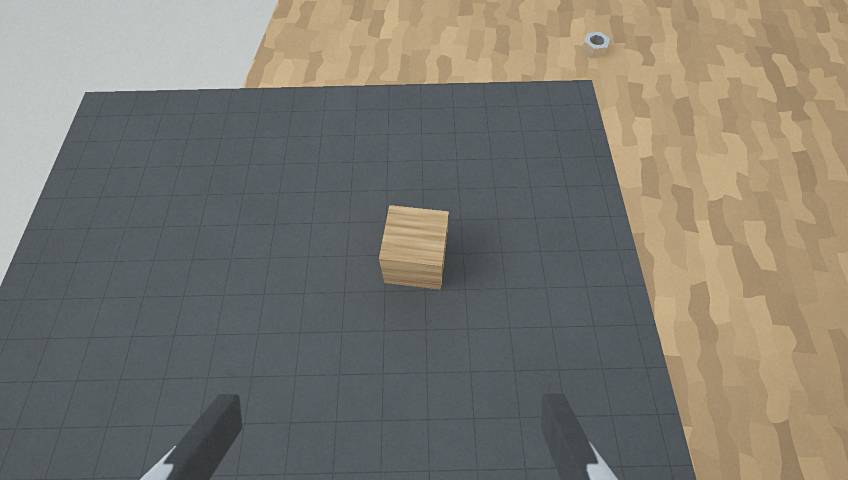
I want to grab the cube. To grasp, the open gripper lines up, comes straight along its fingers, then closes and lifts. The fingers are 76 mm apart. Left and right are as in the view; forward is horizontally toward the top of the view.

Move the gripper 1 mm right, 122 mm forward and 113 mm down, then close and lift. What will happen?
It's held firmly, and lifts cleanly.

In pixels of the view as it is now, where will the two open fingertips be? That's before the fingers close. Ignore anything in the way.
[351, 219] and [478, 218]
